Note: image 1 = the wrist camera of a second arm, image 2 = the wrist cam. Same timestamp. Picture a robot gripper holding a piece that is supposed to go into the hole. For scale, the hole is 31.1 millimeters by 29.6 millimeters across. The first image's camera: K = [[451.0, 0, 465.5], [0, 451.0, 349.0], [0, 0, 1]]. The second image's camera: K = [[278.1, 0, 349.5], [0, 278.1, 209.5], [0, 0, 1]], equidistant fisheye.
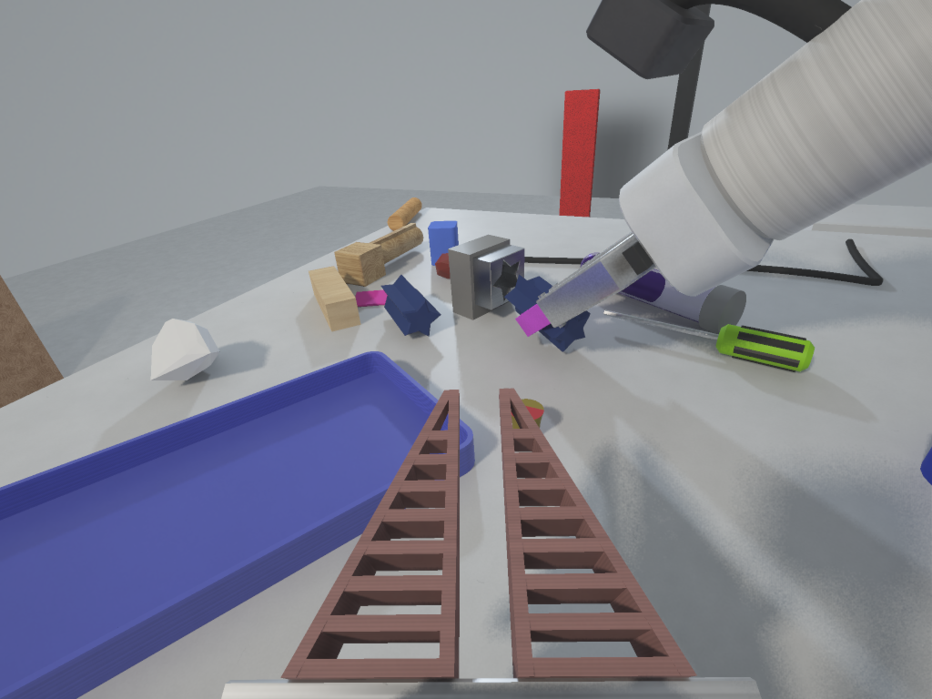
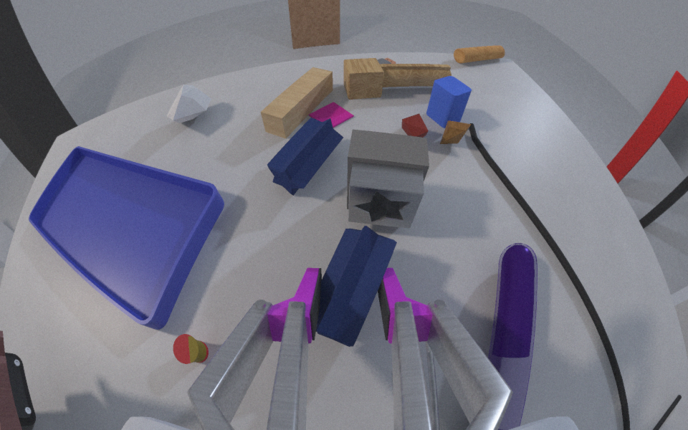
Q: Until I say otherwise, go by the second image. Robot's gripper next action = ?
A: Swing the piece's back end 17° right and 7° to the near side, pivoting on its tip. Shift the piece 4 mm right and 4 mm to the near side. Then slide it straight in.
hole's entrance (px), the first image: (508, 278)
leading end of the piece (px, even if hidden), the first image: (522, 290)
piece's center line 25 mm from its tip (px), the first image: (542, 307)
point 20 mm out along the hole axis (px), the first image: (530, 285)
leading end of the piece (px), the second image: (373, 237)
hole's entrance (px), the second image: (382, 209)
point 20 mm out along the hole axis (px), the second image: (380, 241)
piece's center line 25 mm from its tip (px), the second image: (355, 279)
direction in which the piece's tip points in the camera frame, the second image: [0.40, -0.84, 0.37]
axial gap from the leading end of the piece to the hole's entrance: 16 mm
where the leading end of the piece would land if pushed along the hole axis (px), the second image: (375, 212)
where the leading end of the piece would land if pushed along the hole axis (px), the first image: (505, 285)
